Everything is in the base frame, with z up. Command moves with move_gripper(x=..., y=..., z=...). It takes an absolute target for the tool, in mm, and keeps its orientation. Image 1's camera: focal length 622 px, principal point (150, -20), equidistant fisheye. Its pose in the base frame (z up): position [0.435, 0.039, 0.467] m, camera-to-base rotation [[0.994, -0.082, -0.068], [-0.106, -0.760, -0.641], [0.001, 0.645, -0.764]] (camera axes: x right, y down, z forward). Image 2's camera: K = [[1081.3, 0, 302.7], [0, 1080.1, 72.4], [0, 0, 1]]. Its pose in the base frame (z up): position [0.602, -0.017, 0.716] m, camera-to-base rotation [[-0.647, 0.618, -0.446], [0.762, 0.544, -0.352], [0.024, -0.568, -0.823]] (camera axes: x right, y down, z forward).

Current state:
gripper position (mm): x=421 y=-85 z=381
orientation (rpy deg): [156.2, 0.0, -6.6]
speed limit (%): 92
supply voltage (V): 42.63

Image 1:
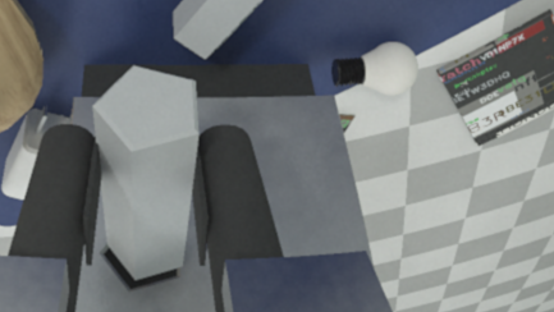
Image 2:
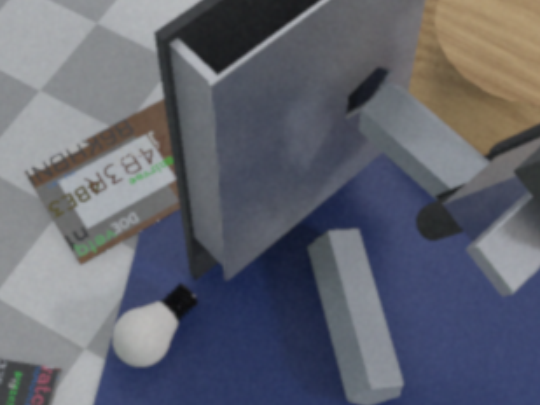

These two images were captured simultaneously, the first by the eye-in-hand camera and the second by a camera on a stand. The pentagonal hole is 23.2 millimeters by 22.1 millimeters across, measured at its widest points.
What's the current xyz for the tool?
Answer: x=421 y=-85 z=381
